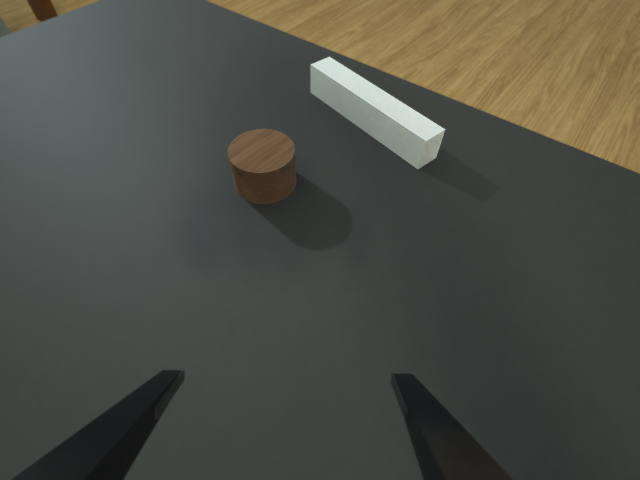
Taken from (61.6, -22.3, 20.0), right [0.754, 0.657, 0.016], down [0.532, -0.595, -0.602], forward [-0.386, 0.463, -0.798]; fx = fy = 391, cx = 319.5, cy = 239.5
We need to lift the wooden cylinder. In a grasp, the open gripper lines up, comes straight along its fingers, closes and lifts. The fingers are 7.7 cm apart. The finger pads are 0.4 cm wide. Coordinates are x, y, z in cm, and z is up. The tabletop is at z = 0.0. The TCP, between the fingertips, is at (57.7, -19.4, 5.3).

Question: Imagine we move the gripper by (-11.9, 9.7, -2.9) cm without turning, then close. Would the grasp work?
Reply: Yes
